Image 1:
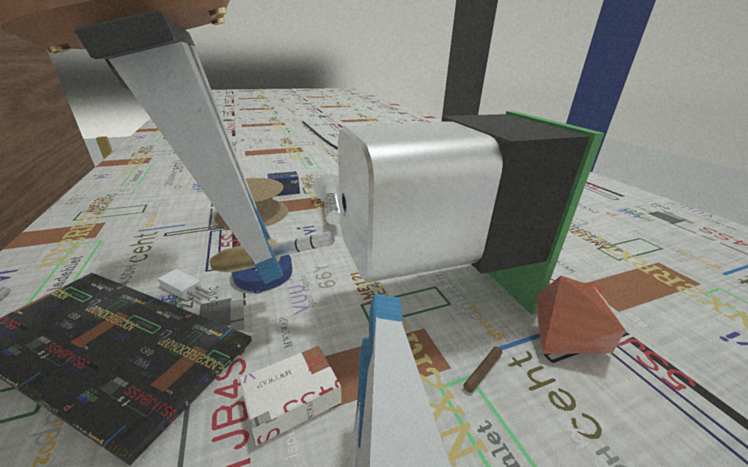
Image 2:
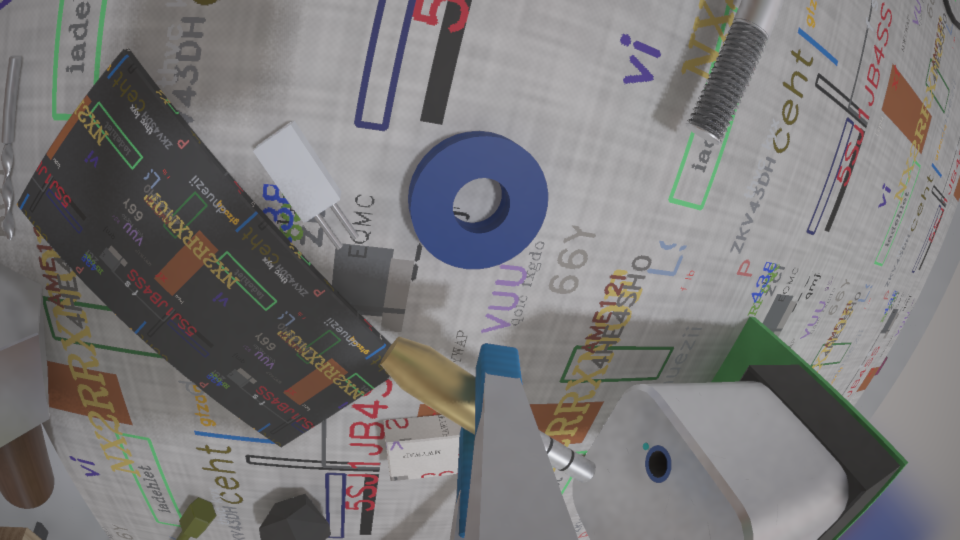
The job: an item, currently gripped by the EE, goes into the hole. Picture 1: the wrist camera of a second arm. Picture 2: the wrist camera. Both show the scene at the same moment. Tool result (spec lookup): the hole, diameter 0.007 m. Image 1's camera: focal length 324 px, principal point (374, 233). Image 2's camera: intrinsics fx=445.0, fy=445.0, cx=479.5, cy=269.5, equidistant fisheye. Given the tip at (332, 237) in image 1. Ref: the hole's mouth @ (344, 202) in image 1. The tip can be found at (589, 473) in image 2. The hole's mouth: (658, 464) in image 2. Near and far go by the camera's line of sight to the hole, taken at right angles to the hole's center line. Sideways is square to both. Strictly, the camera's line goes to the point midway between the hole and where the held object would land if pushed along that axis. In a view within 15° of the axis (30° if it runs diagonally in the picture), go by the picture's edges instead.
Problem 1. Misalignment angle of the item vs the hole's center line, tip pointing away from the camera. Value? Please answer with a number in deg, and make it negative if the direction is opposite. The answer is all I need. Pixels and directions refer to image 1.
-28
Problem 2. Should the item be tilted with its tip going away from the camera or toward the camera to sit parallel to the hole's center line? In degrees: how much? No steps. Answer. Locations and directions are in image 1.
28° away
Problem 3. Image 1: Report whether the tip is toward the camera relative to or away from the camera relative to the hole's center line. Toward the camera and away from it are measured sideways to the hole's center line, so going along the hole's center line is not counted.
Toward
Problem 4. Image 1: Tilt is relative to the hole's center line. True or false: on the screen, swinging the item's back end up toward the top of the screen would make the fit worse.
False
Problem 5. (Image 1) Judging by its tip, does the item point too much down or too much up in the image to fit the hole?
up
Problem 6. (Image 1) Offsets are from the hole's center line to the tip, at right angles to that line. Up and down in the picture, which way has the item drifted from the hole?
Down
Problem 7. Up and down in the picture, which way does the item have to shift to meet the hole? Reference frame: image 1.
Up
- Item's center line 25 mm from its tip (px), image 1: (283, 248)
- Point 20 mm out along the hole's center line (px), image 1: (302, 207)
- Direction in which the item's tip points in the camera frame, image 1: [0.96, -0.21, -0.20]
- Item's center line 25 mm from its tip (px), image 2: (519, 433)
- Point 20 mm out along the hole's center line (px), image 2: (593, 472)
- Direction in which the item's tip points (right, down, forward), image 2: [0.79, 0.58, 0.18]
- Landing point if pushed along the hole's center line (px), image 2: (615, 470)
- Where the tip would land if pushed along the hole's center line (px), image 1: (351, 235)
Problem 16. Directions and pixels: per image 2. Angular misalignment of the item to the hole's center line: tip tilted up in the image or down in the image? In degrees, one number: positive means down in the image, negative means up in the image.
+28
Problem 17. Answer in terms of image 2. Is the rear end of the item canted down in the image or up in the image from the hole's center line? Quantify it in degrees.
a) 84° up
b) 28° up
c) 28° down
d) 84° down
b
